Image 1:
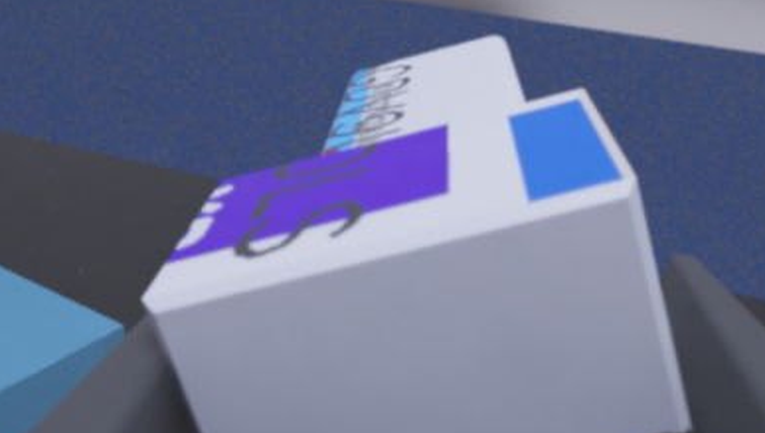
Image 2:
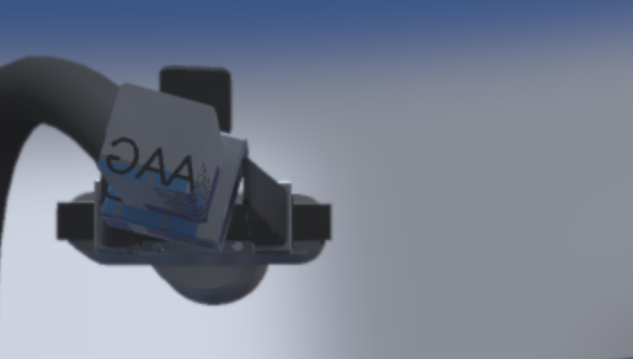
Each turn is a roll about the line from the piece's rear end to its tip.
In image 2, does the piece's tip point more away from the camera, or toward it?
Toward

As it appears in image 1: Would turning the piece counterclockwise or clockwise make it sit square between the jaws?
Clockwise

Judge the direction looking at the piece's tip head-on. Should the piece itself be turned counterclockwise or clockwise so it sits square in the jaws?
Counterclockwise

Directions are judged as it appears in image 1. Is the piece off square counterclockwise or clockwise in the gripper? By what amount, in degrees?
Counterclockwise, 15°
